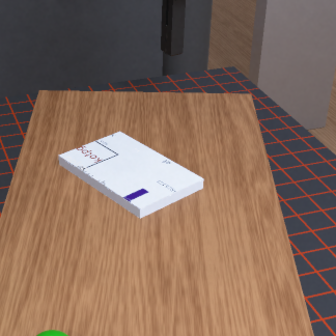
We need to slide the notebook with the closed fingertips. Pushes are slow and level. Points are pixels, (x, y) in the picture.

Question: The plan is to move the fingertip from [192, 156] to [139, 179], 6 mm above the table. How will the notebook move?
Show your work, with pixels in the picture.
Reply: In the picture, it goes mostly left.
The center of mass is at [129, 171].
The push's line passes below the center of mass.
Pushing left, below the center of mass, turns it clockwise.
Answer: It slides, and turns clockwise by about 25° (seen from above).
